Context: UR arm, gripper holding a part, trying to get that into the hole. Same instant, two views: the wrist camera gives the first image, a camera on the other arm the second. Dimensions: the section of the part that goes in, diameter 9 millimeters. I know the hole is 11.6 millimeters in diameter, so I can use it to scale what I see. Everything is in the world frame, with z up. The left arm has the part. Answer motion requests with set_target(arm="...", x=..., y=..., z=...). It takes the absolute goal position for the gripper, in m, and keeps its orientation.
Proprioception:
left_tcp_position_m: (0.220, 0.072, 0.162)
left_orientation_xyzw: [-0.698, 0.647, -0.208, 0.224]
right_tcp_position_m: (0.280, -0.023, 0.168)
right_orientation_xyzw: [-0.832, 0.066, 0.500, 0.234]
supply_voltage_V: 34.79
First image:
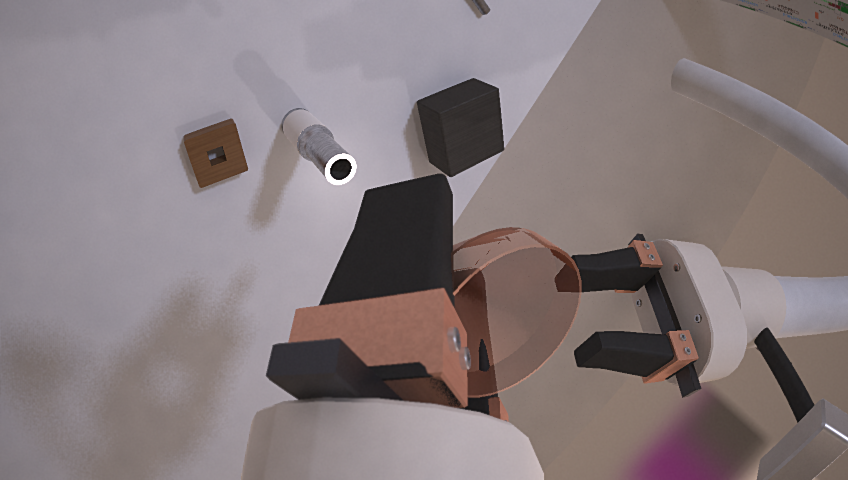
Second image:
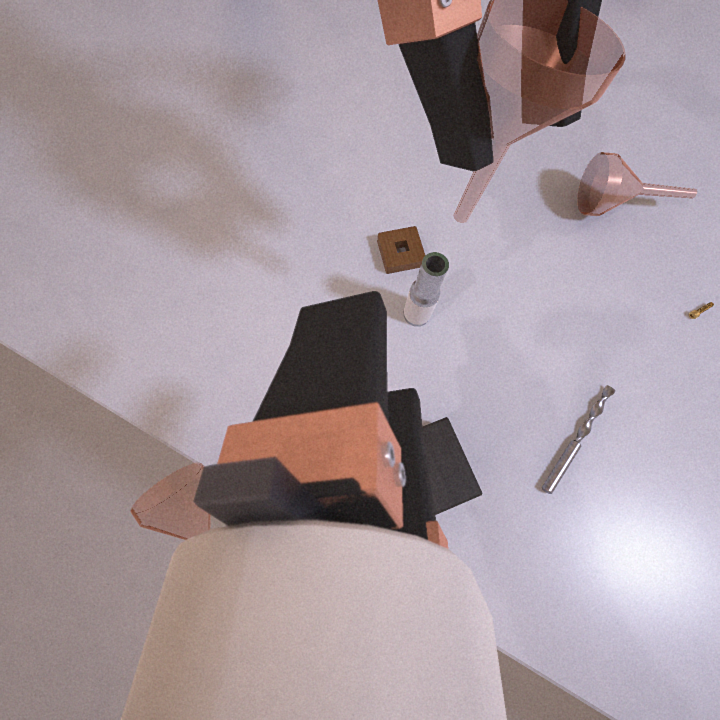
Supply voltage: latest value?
34.79 V
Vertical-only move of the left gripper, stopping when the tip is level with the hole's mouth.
set_target(arm="left", x=0.220, y=0.072, z=0.112)
